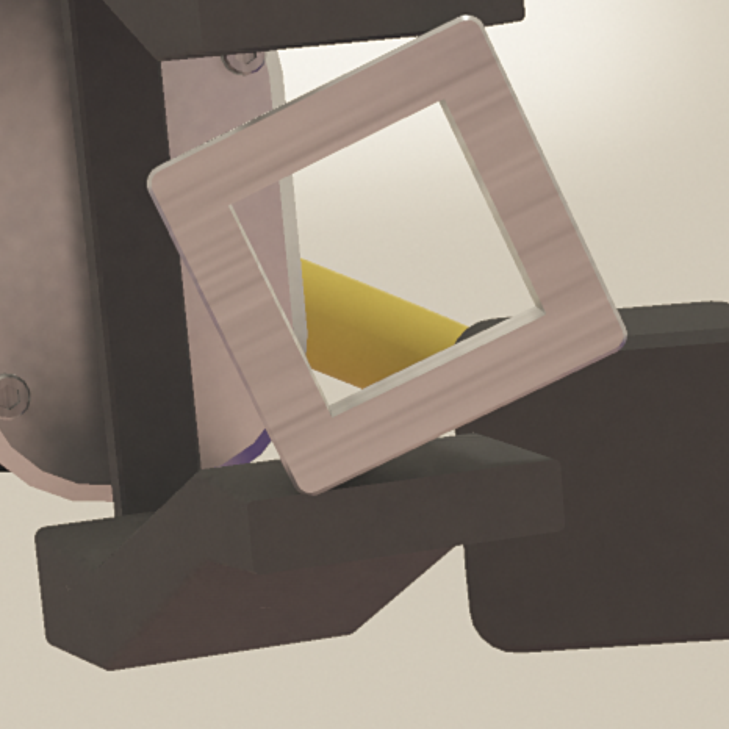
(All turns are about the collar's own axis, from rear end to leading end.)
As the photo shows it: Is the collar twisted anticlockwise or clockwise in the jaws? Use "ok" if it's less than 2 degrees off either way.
Anticlockwise
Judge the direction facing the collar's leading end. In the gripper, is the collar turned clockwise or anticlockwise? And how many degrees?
Anticlockwise, 21 degrees
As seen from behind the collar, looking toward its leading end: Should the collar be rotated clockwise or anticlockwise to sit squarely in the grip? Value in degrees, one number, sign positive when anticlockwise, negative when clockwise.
+21
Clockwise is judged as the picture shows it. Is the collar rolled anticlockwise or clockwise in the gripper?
Anticlockwise
